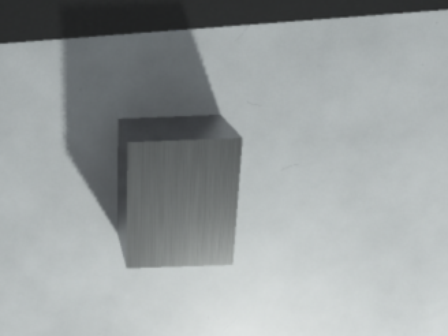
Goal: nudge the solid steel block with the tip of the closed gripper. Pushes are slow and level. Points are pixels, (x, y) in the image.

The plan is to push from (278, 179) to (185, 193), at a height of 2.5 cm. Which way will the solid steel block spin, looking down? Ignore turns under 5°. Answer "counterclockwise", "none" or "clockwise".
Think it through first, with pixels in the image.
In the image, it goes mostly left.
The center of mass is at (174, 190).
The push's line passes through the center of mass.
Pushing left, through the center of mass, slides it with almost no turn.
Answer: none
